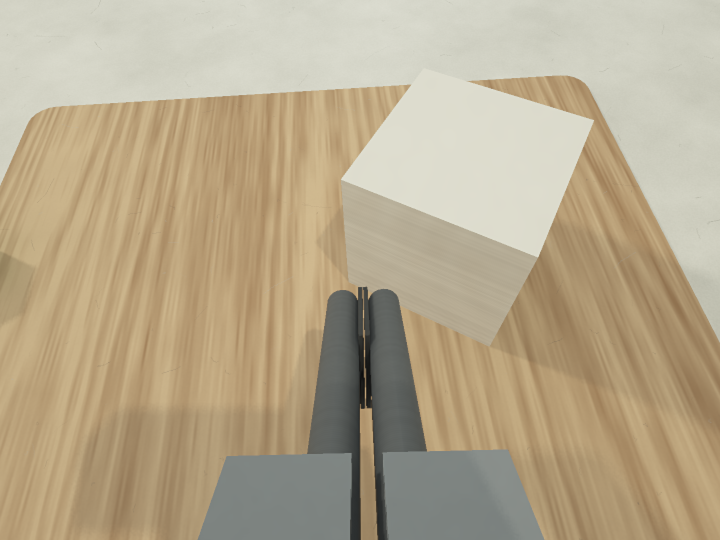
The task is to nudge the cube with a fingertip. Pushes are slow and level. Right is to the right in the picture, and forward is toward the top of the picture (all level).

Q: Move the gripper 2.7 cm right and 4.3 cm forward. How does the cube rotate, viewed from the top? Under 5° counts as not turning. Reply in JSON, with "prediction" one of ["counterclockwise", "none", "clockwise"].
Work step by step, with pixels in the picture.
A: The push goes from (363, 319) to (443, 202).
In the picture, it goes mostly up.
The center of mass is at (457, 210). Projected to the push's height, it's at (465, 176).
The push's line passes through the center of mass.
Pushing up, through the center of mass, slides it with almost no turn.
Answer: {"prediction": "none"}
